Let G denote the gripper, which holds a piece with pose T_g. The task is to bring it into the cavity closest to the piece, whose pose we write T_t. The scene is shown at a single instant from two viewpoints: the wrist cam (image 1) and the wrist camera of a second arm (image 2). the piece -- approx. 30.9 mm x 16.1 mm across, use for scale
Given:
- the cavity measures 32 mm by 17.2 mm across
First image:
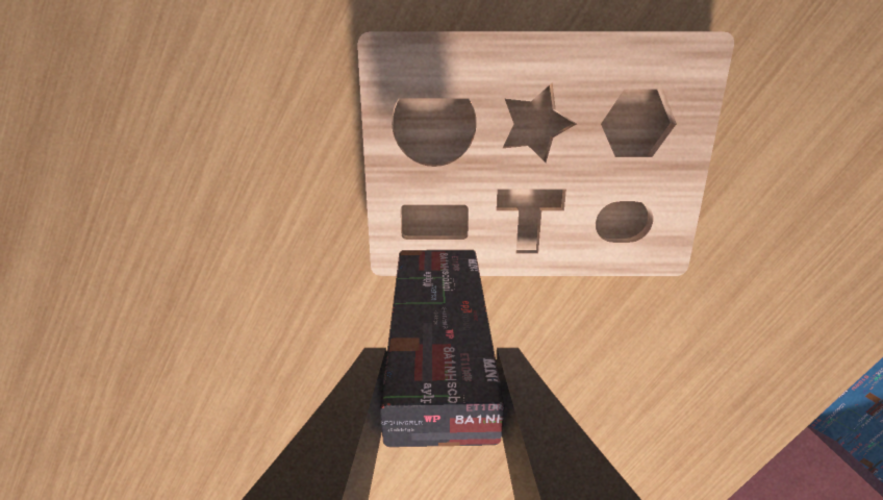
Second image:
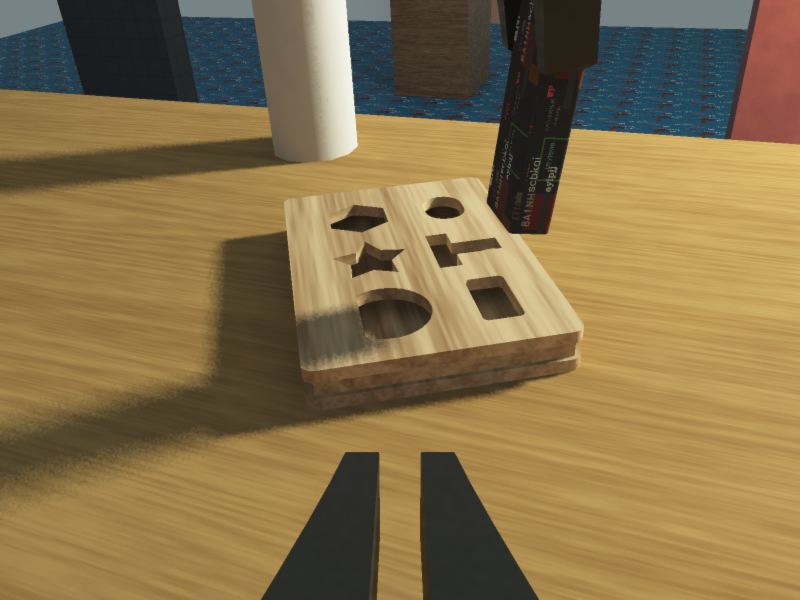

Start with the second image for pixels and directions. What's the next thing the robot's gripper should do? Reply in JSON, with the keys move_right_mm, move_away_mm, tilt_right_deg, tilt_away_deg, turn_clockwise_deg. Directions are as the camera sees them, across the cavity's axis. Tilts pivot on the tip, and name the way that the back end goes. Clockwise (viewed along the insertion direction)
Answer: {"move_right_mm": -7.7, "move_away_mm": -4.3, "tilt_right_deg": -8, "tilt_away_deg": -4, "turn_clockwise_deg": 0}
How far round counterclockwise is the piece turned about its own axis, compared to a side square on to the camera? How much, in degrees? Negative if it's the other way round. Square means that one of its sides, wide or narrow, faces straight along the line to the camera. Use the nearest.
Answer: 22.9
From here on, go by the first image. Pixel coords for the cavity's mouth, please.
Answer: x=434, y=222
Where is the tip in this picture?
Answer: x=437, y=266
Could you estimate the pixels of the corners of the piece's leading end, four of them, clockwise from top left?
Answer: x=398, y=249, x=476, y=248, x=474, y=282, x=400, y=283
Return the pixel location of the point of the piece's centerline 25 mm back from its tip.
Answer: x=438, y=302
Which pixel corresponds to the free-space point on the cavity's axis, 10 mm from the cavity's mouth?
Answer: x=434, y=228
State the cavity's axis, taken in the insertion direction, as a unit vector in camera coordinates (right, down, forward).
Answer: [0.00, -0.34, 0.94]
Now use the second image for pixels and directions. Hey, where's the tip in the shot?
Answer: x=515, y=217
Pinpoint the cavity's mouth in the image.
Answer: x=493, y=296
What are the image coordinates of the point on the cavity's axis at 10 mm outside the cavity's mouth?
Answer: x=494, y=275
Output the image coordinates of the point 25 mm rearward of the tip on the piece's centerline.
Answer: x=528, y=155
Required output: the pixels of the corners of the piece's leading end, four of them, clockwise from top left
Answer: x=484, y=202, x=522, y=203, x=549, y=234, x=508, y=234
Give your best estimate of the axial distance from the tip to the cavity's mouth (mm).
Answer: 34.0
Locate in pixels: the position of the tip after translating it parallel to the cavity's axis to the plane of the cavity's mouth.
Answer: x=512, y=291
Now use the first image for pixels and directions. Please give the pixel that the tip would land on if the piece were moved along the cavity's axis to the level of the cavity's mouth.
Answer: x=438, y=239
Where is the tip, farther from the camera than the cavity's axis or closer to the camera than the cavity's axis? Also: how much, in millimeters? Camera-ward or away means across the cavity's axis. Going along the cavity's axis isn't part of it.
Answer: 8.6 mm farther
